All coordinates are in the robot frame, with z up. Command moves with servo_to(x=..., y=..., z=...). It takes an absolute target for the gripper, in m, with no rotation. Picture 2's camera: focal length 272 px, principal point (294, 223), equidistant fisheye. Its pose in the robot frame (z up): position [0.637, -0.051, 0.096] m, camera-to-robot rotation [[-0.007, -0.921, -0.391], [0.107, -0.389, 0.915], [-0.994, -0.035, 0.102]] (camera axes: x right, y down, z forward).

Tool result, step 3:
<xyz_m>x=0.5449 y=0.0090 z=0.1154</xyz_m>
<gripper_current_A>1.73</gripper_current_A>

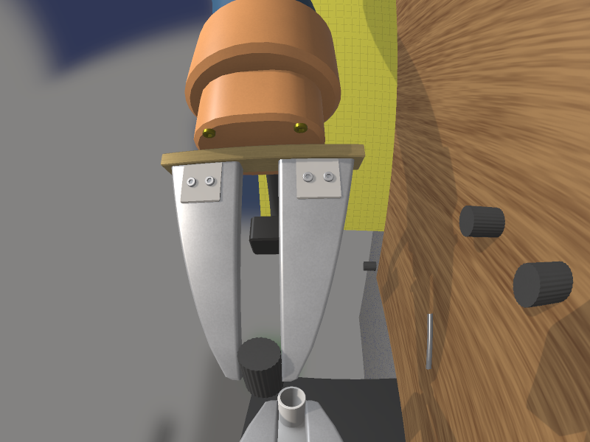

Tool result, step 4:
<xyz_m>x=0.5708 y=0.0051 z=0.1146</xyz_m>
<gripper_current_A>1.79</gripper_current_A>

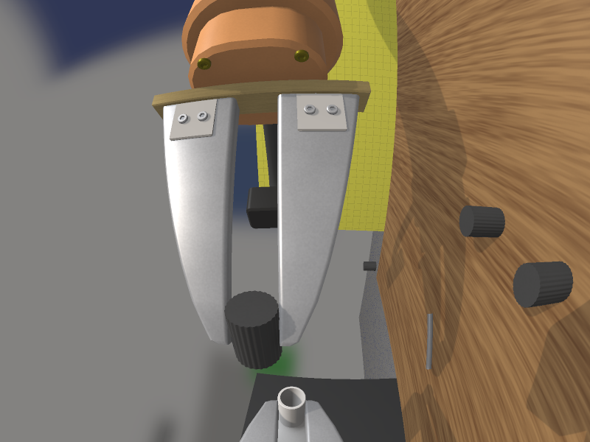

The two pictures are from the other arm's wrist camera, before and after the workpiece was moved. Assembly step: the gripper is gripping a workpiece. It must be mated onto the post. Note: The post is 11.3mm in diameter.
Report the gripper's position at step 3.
x=0.5449 y=0.0090 z=0.1154

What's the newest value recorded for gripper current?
1.79 A

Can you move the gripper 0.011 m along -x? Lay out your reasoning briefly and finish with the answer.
Now at x=0.5708 y=0.0051 z=0.1146
Move by x=-0.0110 y=0.0000 z=0.0000
x: 0.5708 - 0.0110 = 0.5598
y: 0.0051 + 0.0000 = 0.0051
z: 0.1146 + 0.0000 = 0.1146
=> servo_to(x=0.5598, y=0.0051, z=0.1146)

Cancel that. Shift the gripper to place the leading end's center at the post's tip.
servo_to(x=0.5442, y=0.0032, z=0.1034)
